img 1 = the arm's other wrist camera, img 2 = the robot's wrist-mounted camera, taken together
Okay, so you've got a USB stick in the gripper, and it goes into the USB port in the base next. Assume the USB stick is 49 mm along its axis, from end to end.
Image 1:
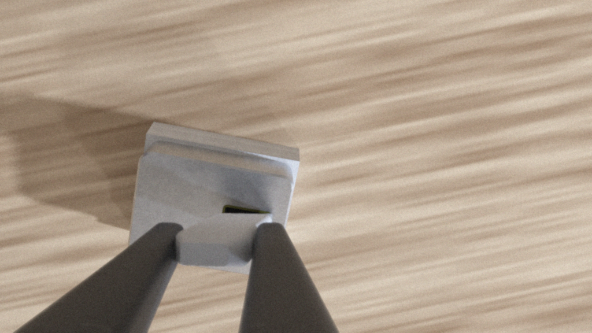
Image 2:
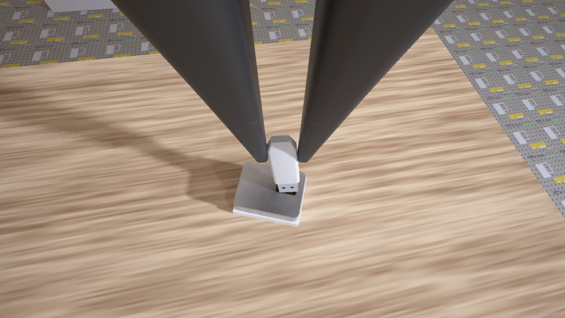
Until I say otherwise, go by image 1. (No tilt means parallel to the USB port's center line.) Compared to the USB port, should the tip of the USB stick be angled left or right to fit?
Left.

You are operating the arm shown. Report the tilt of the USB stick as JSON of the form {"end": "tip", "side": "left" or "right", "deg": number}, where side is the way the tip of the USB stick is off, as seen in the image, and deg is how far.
{"end": "tip", "side": "right", "deg": 10}

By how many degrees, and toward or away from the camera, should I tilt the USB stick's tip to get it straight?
13 degrees, toward the camera.

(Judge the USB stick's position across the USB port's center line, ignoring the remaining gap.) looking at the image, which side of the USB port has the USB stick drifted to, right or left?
right

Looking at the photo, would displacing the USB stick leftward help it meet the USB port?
Yes

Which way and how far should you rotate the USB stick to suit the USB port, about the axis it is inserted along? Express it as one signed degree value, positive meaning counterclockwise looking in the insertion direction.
-11°
